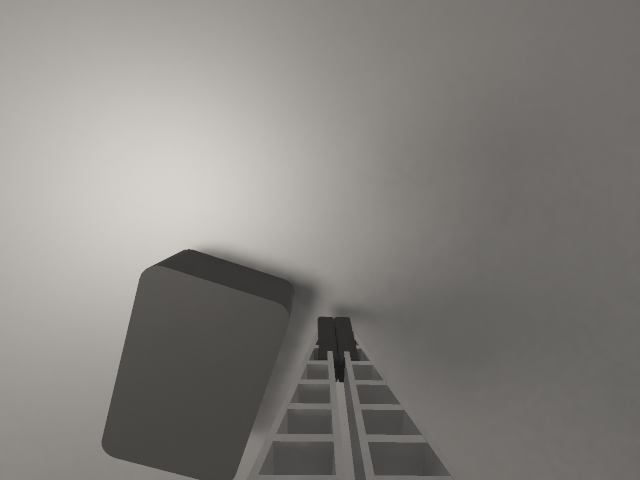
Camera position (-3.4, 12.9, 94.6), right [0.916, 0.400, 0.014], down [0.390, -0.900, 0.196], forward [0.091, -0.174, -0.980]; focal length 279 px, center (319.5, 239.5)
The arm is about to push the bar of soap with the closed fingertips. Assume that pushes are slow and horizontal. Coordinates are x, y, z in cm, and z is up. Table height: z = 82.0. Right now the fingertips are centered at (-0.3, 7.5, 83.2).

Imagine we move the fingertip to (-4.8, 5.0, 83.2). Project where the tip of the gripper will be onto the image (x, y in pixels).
(218, 337)

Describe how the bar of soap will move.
It slides, and turns counterclockwise by about 25° (seen from above).

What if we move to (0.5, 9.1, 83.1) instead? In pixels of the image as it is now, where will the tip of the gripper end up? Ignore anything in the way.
(364, 301)

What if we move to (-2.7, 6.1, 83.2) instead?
(270, 334)

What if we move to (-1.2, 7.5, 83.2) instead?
(314, 318)

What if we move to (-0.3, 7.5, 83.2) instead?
(333, 325)

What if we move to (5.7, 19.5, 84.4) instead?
(631, 112)
